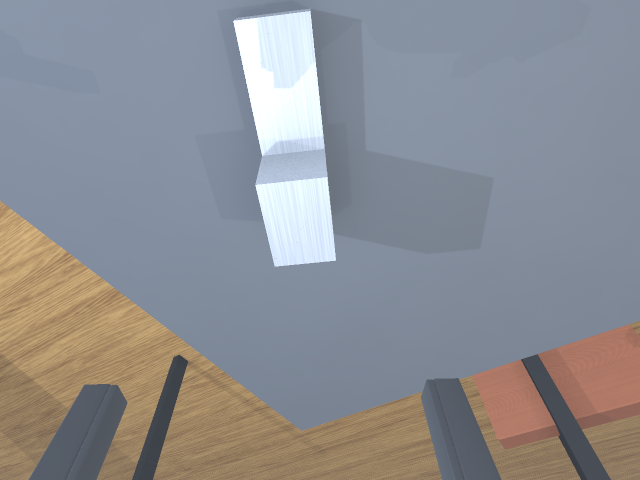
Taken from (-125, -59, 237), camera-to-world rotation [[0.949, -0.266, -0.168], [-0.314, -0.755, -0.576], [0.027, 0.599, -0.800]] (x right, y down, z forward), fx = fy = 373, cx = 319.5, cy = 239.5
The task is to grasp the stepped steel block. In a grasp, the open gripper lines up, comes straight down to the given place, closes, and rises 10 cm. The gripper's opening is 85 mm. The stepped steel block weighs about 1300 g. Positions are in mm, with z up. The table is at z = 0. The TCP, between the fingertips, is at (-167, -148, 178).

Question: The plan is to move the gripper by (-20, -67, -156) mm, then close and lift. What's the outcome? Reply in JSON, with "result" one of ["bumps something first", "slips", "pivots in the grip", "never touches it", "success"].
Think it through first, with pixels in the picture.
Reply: Open fingertips: (240, 247) and (356, 246)
Their height above the table: 21 mm
Way in: clear.
Between the pads: nothing. They close 2 mm to the side of it.
Answer: {"result": "never touches it"}

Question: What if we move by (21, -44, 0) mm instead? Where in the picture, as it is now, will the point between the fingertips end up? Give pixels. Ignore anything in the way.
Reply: (381, 445)

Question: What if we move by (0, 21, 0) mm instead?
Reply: (243, 347)

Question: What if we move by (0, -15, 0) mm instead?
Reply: (292, 415)

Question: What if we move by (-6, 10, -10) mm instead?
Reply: (245, 347)

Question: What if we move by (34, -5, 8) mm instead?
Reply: (403, 401)

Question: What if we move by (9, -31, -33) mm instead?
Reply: (331, 351)

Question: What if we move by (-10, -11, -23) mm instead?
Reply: (265, 352)

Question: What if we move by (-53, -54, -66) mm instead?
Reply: (230, 348)
